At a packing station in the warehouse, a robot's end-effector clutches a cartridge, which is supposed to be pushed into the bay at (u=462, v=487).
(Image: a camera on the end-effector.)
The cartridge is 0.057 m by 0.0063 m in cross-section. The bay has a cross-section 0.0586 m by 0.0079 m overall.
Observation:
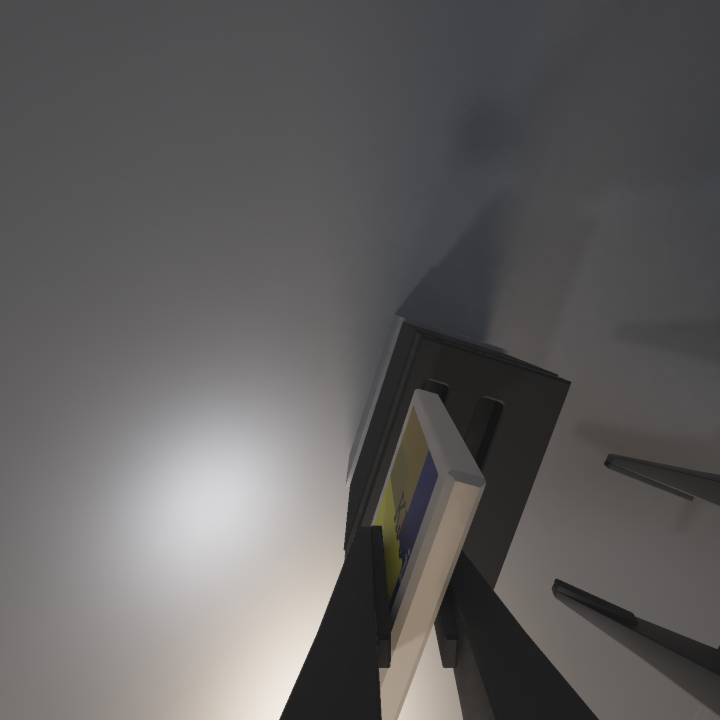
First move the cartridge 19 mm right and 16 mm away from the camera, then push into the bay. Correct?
No. Swing the cartridge's tail end 5.6° toward the camera, pivoting on its leading end. Then make that move, and guide it straight in.

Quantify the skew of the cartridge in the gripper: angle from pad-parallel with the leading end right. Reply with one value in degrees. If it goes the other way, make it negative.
0.0

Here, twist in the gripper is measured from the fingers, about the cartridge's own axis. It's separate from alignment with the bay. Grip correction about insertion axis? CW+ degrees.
-16.0°

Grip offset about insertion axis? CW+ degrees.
+16.0°

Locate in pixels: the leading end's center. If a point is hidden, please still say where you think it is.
[393, 491]

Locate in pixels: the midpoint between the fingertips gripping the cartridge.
[400, 536]

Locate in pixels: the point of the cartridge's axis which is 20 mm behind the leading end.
[400, 537]

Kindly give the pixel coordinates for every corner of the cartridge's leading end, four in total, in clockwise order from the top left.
[417, 391], [433, 396], [371, 582], [356, 578]

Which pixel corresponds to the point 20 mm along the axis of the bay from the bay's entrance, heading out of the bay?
[476, 516]

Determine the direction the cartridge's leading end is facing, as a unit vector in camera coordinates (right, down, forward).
[0.00, -0.21, 0.98]

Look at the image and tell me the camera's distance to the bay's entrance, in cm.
15.6 cm

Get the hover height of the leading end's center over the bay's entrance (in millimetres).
25

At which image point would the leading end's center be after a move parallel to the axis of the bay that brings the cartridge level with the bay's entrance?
[389, 459]

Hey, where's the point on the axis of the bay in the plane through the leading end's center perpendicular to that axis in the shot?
[481, 525]
